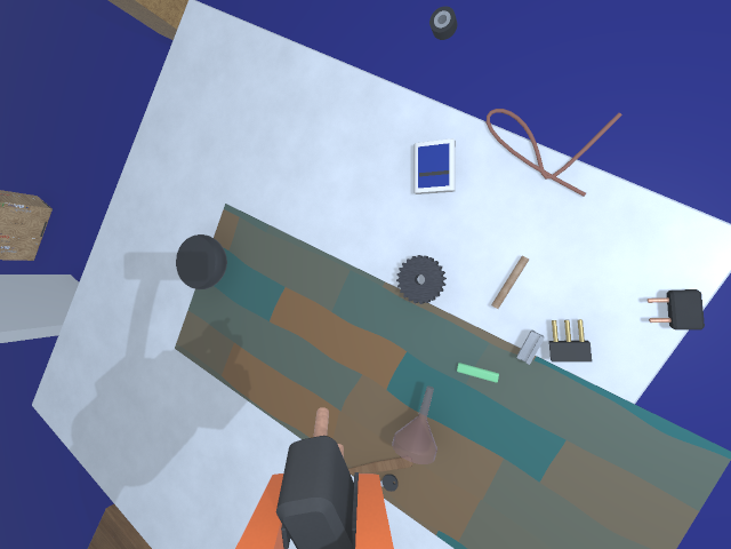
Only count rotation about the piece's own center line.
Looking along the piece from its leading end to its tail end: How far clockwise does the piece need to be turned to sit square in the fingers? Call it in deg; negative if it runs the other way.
-14
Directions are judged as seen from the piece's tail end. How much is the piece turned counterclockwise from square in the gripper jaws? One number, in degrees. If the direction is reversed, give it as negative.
14
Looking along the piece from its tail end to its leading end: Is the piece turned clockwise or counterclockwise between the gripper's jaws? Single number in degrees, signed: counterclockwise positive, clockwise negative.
14
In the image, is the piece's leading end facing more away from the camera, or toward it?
away
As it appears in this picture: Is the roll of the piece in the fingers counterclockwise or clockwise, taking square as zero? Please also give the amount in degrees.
counterclockwise, 14°
